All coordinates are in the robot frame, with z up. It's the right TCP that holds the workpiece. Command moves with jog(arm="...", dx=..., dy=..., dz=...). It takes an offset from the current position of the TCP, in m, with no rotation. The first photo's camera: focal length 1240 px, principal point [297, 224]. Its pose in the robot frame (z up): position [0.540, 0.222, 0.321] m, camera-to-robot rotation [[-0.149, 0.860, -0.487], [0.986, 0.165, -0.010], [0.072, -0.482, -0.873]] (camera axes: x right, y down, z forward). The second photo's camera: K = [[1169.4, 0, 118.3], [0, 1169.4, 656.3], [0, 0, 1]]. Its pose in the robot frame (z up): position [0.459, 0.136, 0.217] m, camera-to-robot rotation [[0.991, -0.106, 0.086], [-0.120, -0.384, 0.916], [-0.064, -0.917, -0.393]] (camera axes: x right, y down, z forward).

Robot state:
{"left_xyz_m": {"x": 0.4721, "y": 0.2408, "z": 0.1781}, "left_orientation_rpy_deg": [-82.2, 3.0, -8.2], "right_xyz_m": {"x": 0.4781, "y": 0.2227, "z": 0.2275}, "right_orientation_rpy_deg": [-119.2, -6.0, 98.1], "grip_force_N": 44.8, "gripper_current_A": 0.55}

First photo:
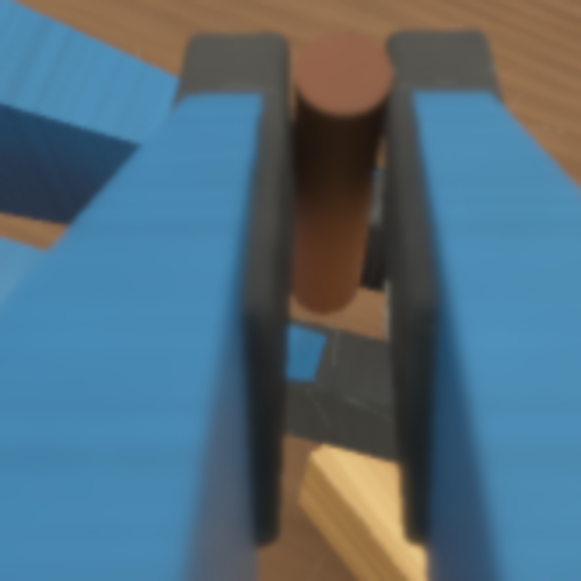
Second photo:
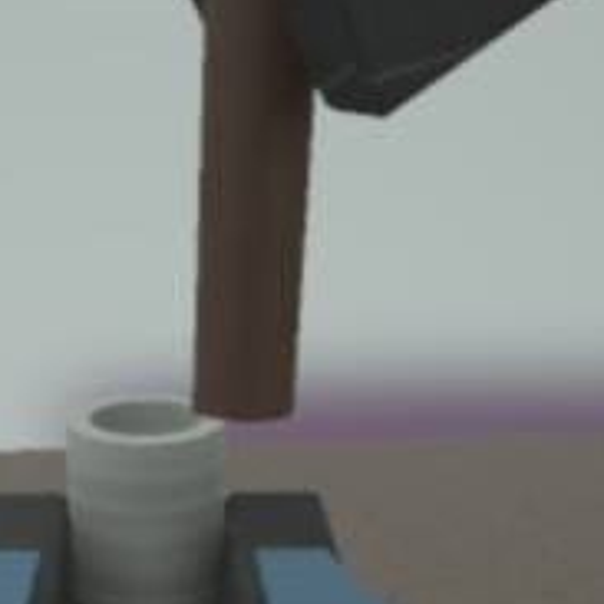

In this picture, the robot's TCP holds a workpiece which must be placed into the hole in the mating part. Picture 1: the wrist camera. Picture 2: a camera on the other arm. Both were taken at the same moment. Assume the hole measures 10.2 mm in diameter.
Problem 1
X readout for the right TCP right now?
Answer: 0.4781
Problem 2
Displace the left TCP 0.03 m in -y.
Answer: jog(arm="left", dx=0.0000, dy=-0.0300, dz=0.0000)
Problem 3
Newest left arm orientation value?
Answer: [-82.2, 3.0, -8.2]
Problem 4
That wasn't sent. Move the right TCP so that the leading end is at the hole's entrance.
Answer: jog(arm="right", dx=-0.0057, dy=0.0140, dz=-0.0029)
